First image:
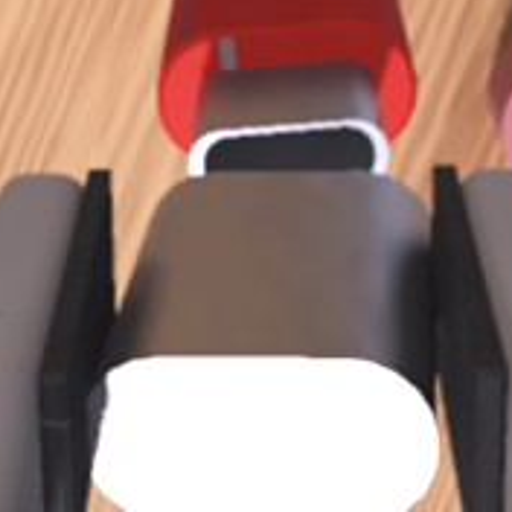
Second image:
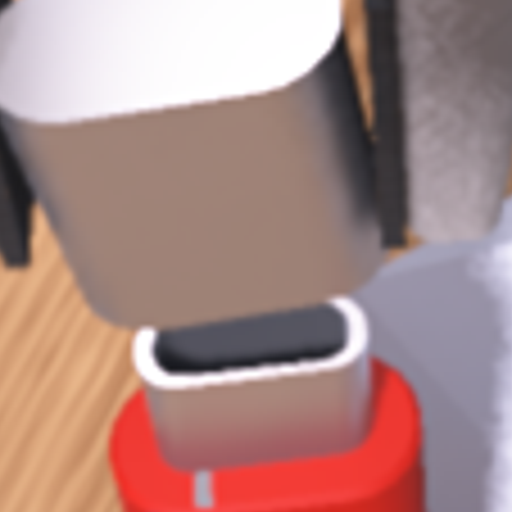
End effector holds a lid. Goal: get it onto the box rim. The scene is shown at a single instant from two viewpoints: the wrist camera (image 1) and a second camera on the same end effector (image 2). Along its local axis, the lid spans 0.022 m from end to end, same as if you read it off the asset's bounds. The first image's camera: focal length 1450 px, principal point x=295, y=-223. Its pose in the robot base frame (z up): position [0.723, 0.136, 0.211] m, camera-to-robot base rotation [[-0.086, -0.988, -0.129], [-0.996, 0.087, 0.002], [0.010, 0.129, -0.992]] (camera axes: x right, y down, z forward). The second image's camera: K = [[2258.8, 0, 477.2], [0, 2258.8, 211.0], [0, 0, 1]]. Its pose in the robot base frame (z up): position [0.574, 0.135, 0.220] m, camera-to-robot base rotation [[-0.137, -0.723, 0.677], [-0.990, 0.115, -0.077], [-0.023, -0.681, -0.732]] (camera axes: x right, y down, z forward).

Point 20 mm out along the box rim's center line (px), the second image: x=223, y=162
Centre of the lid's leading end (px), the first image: x=291, y=237
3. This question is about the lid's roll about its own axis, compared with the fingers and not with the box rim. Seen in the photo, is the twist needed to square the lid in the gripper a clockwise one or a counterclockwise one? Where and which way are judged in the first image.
It's a clockwise twist.
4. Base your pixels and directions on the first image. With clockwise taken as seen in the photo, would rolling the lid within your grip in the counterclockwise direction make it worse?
Yes
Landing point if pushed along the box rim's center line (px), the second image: x=251, y=344
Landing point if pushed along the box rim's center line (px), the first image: x=289, y=164
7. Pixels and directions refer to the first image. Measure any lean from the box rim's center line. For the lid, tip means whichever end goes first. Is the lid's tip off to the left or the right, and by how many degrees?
The right, 6°
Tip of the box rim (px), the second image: x=251, y=339
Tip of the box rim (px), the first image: x=289, y=160
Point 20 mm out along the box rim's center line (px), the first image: x=293, y=302
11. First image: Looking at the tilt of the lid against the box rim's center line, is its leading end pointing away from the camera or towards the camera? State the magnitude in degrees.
1° towards
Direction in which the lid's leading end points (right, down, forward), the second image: [0.12, 0.59, 0.80]
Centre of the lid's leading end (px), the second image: x=236, y=250
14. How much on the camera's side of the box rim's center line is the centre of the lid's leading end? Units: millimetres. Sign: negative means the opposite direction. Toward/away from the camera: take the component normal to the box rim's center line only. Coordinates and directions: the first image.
0
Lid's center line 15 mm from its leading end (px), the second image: x=186, y=110
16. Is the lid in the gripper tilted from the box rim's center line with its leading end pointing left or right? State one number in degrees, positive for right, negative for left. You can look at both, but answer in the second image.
+6
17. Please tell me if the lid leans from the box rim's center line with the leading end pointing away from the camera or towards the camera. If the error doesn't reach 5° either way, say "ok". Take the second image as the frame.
ok
